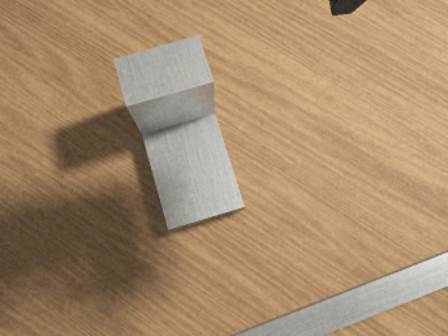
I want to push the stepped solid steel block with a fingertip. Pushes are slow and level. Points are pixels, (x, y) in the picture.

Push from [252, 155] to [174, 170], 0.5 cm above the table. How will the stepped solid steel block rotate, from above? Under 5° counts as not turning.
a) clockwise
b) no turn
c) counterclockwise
a
